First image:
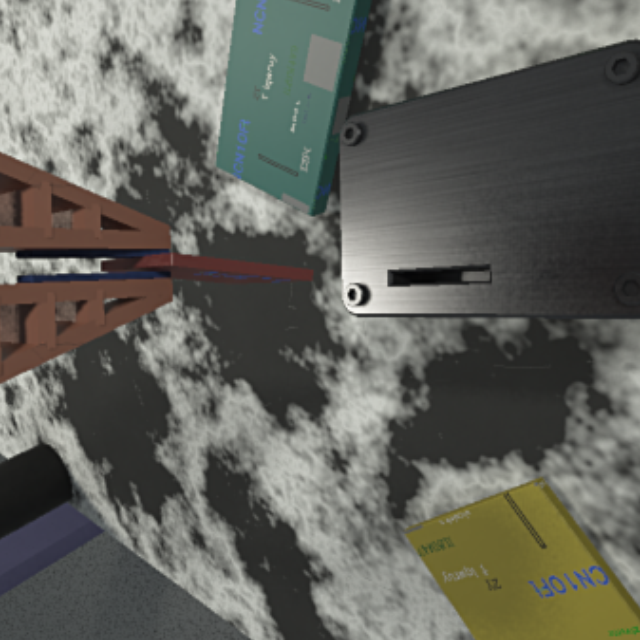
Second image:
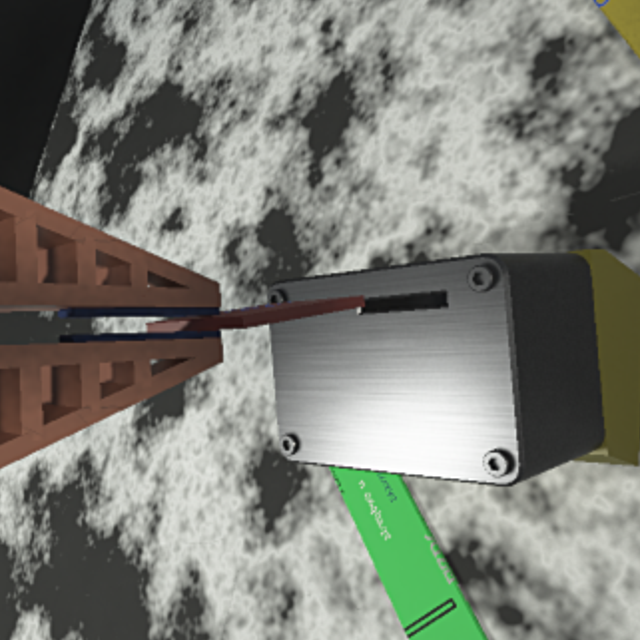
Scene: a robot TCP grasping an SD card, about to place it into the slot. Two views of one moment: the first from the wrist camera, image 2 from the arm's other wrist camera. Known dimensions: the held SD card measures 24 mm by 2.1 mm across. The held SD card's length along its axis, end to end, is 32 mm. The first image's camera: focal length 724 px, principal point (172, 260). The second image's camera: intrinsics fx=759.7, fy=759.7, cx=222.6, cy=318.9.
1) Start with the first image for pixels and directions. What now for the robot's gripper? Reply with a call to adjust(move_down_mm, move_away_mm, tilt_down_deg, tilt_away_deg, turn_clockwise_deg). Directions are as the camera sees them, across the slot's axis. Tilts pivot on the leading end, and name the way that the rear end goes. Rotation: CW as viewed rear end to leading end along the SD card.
adjust(-1.6, -9.7, 3, -3, 0)
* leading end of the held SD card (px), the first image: (270, 277)
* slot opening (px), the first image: (436, 276)
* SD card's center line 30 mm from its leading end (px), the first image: (142, 263)
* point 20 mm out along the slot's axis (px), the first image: (380, 273)
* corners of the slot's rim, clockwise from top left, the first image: (389, 272), (488, 267), (488, 280), (390, 284)
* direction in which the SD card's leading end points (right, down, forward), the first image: [0.82, 0.09, 0.56]
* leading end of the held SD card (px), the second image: (313, 305)
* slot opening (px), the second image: (399, 303)
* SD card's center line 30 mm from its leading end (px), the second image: (200, 324)
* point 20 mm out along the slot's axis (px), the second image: (346, 307)
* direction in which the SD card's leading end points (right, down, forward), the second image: [0.71, -0.12, 0.70]
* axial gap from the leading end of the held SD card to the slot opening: 42.2 mm
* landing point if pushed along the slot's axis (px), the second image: (434, 296)
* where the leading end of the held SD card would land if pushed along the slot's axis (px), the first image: (399, 281)

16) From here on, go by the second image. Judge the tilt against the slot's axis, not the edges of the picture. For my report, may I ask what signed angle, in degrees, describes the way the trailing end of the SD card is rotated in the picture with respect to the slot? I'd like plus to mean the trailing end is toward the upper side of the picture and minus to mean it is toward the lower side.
-3°
